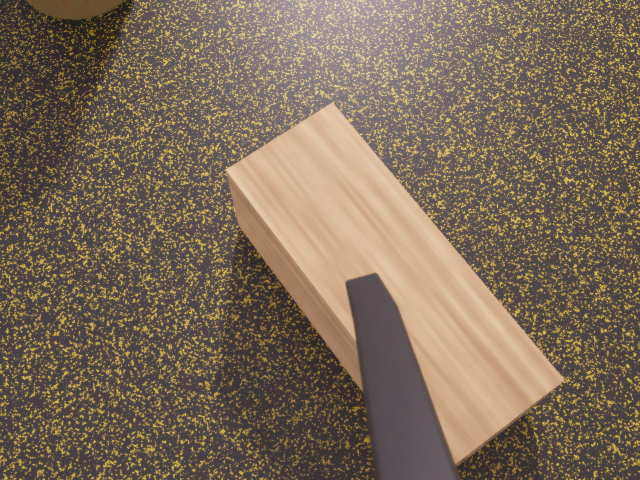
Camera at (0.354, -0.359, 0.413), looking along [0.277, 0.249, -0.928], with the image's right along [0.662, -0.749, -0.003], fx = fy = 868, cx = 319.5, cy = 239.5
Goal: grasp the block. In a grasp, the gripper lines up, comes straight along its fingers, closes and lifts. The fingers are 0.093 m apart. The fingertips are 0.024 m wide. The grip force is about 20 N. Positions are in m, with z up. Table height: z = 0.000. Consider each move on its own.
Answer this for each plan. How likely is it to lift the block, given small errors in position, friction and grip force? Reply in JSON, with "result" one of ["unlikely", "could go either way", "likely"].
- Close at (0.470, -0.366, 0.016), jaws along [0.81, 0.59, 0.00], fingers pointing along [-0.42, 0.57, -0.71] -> {"result": "unlikely"}
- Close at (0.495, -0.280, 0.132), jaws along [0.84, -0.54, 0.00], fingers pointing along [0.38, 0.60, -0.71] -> {"result": "unlikely"}
